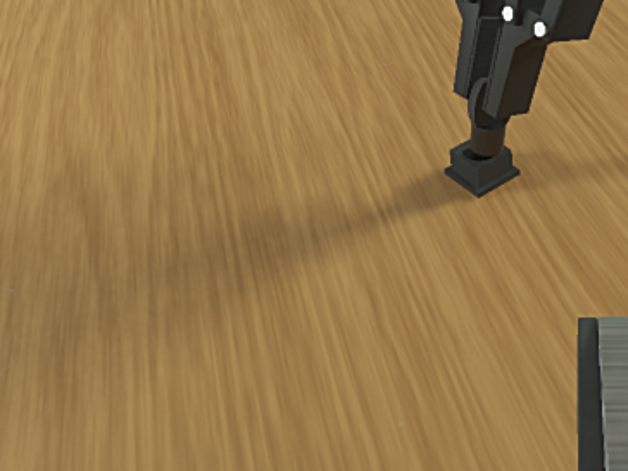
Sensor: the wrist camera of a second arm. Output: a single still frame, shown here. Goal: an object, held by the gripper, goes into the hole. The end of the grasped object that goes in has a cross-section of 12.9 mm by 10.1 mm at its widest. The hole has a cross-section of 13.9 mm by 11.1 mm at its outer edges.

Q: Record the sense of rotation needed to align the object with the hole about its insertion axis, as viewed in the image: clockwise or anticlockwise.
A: anticlockwise
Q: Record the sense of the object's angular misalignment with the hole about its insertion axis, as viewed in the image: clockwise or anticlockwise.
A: clockwise
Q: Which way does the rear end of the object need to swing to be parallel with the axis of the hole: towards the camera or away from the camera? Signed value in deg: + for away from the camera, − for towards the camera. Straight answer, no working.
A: -6
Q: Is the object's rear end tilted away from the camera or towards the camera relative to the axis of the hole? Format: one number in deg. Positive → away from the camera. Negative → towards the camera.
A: +6
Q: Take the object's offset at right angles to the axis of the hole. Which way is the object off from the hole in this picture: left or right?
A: right
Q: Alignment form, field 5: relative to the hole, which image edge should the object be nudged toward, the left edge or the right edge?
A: Left edge
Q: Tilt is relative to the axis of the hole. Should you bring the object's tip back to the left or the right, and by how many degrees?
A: The right, 8°
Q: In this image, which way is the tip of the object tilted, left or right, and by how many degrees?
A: Left, 8 degrees
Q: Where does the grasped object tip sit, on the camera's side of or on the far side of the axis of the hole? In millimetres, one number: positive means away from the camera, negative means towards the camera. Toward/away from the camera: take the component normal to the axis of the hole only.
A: -2.5
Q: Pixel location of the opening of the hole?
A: (480,149)
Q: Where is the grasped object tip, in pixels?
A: (486,148)
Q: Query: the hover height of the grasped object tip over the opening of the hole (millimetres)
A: 2.5
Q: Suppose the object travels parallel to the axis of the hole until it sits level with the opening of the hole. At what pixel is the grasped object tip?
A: (486,153)
